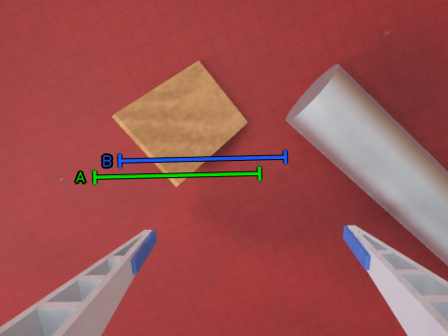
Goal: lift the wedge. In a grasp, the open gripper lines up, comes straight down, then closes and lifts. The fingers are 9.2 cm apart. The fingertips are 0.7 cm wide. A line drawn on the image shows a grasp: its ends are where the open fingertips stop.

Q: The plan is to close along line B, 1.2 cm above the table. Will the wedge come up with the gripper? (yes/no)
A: no
